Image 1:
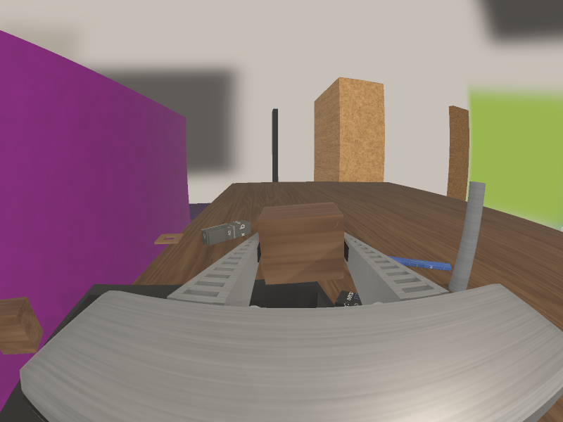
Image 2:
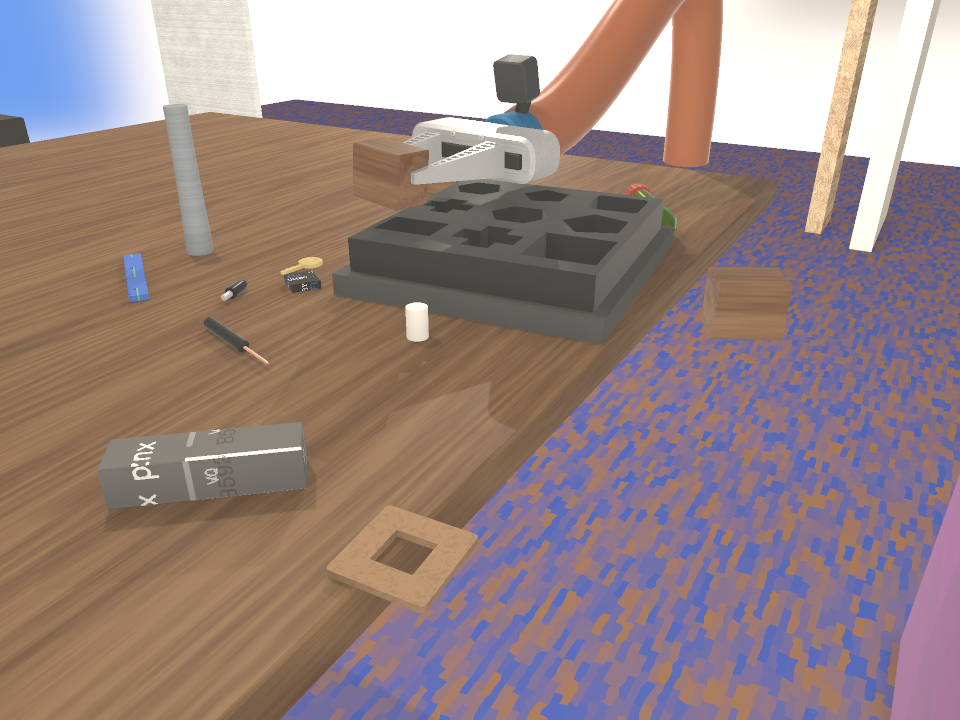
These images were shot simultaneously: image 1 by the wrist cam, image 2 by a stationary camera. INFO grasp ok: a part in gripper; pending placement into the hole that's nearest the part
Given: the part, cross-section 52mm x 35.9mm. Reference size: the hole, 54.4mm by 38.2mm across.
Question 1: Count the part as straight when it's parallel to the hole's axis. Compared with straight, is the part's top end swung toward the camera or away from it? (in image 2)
The top end is swung toward the camera.

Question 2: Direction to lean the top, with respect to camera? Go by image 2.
Away from the camera.

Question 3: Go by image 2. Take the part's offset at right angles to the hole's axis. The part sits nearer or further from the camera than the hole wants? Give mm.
Nearer, 5.3 mm.

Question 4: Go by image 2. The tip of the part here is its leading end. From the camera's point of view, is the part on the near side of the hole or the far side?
The near side.

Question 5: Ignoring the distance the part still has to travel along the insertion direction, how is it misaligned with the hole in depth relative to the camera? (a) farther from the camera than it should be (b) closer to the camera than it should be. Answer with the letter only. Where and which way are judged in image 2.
b

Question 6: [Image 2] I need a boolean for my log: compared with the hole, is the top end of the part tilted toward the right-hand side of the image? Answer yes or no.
yes

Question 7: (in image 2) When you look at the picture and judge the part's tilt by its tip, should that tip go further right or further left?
The tip should go further right.

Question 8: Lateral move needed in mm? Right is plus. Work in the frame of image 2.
18.0 mm
